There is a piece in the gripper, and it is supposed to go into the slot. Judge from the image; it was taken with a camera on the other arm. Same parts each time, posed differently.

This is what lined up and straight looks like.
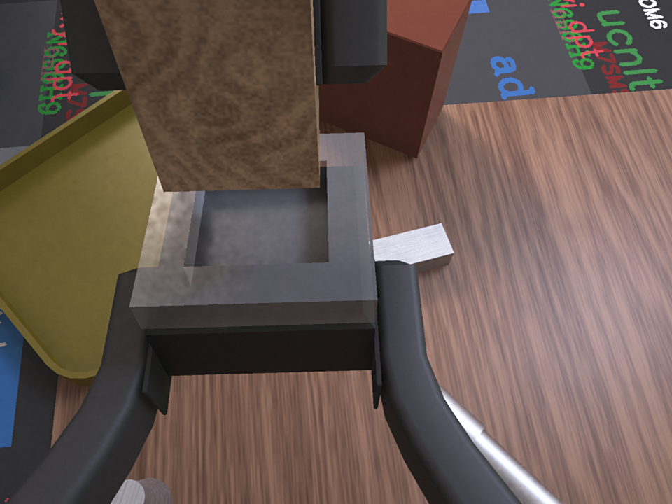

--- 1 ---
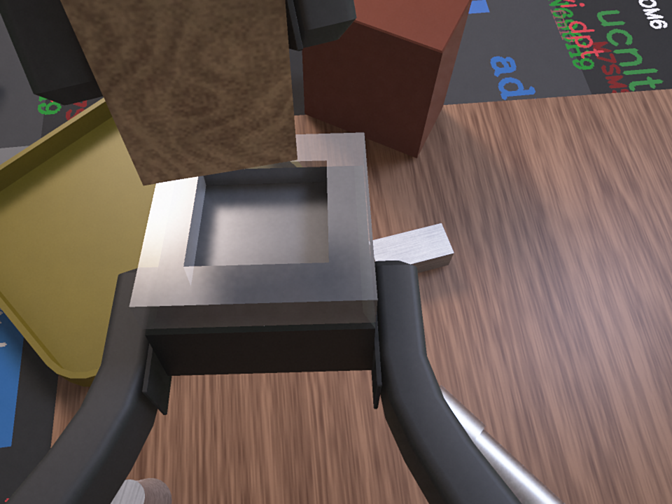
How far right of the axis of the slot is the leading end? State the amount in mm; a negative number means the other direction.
-4.0

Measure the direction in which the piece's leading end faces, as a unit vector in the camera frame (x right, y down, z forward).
[0.00, 0.52, 0.85]
